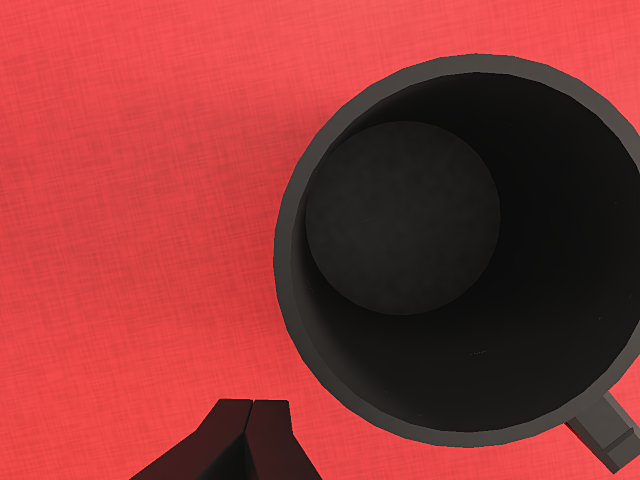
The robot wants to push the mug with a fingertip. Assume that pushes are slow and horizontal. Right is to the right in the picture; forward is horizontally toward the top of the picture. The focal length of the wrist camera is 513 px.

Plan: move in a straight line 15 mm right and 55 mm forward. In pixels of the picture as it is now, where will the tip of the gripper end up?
(311, 221)

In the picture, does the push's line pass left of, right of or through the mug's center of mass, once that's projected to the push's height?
Left of it

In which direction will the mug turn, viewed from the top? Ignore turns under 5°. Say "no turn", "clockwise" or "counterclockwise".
clockwise

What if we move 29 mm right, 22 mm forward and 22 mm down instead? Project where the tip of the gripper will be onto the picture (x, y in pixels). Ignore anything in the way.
(362, 327)

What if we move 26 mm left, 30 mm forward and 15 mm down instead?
(166, 305)
